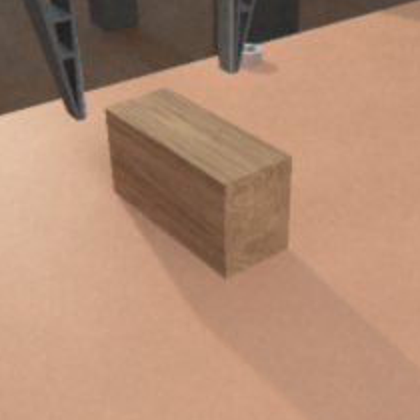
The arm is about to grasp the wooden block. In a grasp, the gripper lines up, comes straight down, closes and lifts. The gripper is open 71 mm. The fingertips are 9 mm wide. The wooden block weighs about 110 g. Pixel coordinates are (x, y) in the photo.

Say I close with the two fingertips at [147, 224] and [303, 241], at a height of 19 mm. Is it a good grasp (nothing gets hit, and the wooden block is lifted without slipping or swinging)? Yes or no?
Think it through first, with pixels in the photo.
Way in: clear.
The fingers overlap it by 31 mm from their tips.
They meet a corner or a slope.
That's too steep for friction to hold.
Answer: No
